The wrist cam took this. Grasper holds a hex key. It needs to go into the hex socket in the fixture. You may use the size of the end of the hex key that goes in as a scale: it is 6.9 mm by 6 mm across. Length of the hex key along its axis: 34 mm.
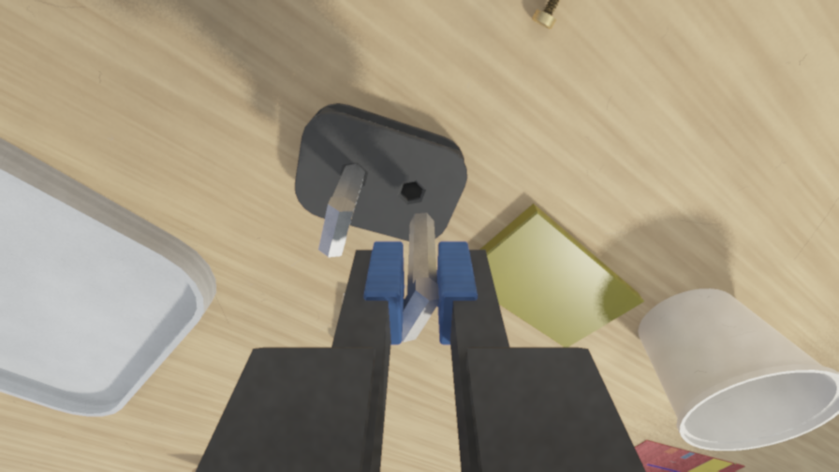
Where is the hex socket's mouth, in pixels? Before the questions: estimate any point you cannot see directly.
x=411, y=192

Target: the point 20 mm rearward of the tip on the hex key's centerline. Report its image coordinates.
x=422, y=267

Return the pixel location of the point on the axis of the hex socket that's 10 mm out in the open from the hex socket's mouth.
x=410, y=209

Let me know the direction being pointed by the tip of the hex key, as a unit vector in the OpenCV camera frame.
[0.00, -0.56, 0.83]

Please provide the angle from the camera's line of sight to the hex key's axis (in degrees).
33

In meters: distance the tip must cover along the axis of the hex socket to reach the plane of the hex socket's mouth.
0.011 m

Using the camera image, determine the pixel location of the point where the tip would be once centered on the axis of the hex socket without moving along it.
x=410, y=210

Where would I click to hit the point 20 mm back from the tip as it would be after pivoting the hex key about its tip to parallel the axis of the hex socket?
x=422, y=267

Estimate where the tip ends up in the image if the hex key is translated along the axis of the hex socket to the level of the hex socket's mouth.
x=421, y=202

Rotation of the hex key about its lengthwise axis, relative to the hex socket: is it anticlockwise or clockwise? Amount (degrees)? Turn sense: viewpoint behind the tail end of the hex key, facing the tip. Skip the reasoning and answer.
5 degrees clockwise

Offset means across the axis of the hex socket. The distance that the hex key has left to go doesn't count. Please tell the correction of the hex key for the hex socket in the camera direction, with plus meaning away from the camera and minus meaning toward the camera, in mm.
-3 mm

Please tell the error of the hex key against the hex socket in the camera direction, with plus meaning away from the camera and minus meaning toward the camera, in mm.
+3 mm

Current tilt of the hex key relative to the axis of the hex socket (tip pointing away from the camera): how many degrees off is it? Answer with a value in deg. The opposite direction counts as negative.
0
